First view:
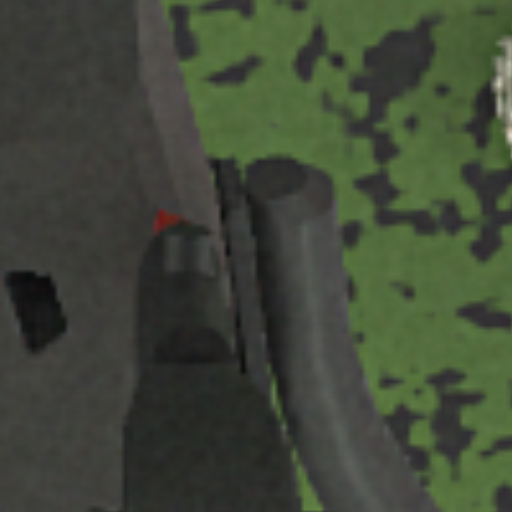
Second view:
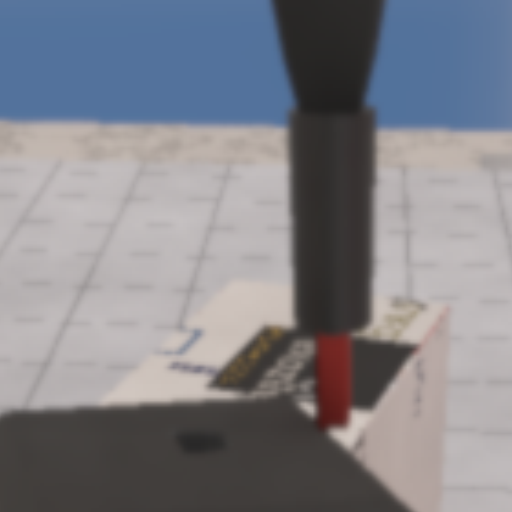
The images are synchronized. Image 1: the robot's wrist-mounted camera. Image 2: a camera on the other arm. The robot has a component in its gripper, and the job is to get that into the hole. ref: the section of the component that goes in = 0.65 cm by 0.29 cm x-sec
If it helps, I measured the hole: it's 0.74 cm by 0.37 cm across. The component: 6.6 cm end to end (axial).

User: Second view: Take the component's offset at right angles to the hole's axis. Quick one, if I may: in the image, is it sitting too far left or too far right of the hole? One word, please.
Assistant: right
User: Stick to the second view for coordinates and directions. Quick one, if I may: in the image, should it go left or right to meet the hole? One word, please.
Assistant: left
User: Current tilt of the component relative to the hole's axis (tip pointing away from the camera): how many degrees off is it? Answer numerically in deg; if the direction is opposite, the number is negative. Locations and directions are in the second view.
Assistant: 0
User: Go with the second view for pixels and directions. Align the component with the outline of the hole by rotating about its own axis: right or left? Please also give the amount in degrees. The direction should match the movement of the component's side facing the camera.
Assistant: right, 17°
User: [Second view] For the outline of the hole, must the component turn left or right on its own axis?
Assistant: right
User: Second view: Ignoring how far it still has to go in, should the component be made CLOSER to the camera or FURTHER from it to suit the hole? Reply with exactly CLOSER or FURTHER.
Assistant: CLOSER
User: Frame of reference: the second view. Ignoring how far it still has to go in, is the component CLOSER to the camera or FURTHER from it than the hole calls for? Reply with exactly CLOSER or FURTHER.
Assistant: FURTHER
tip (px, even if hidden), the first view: [174, 245]
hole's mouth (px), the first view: [37, 309]
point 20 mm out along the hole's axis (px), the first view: [34, 438]
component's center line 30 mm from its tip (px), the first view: [193, 442]
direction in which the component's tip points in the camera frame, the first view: [0.02, -0.40, 0.92]
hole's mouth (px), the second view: [202, 440]
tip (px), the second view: [333, 422]
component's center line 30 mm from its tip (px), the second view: [331, 61]
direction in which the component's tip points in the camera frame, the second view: [0.03, 0.99, 0.15]
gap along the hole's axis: 0.2 mm
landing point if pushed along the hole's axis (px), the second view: [334, 424]
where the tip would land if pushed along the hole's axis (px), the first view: [174, 244]
